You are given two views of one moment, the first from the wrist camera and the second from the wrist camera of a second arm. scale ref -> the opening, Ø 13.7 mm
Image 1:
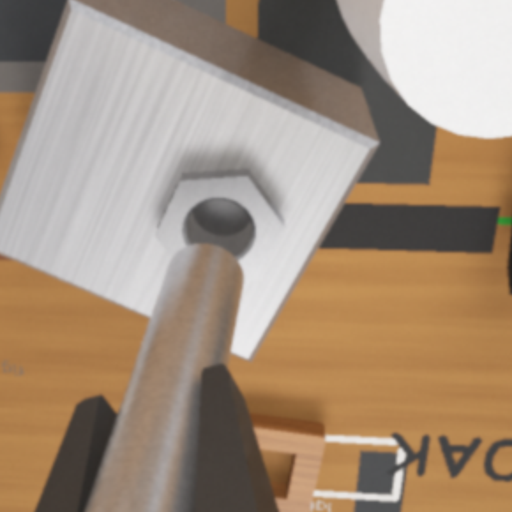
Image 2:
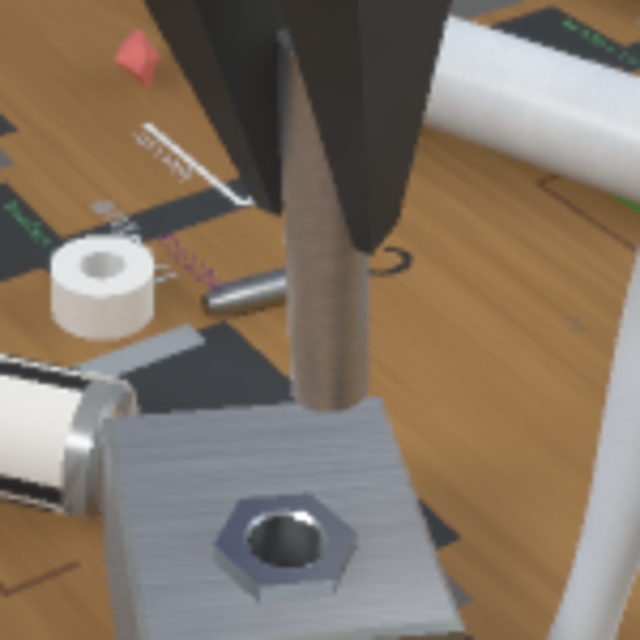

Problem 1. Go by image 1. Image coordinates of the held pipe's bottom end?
(205, 277)
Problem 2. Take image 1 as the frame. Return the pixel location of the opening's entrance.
(219, 232)
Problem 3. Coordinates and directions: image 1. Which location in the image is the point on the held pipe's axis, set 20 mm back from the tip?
(185, 351)
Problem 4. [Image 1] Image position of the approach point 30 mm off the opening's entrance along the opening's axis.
(207, 303)
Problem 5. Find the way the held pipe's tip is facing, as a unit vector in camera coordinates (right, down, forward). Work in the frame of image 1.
[0.17, -0.55, 0.82]
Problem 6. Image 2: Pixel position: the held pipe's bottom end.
(330, 387)
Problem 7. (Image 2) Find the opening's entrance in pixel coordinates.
(285, 538)
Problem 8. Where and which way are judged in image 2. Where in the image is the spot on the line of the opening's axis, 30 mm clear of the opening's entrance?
(299, 410)
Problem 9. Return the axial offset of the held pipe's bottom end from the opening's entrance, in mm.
32.2
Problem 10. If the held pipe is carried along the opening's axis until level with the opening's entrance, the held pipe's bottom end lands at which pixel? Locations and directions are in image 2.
(313, 525)
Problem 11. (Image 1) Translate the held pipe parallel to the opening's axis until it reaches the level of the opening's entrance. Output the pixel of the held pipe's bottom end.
(218, 203)
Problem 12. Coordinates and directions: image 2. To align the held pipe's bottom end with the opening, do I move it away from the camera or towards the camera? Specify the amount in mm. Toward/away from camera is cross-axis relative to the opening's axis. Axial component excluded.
4.1 mm towards
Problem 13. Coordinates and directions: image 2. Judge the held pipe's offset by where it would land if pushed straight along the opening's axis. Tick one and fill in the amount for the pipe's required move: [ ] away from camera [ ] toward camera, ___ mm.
Toward camera, 4.1 mm
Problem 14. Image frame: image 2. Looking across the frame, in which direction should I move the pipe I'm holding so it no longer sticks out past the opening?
To the left.
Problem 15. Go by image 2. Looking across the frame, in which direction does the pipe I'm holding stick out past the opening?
To the right.
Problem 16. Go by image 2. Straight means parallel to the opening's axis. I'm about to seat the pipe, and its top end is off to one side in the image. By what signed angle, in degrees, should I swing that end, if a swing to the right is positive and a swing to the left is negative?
7°
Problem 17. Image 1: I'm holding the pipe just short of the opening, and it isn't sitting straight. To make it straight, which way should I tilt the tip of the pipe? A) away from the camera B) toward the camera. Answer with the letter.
A
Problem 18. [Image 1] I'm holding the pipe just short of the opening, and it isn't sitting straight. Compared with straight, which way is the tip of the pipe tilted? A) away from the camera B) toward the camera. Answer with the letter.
B
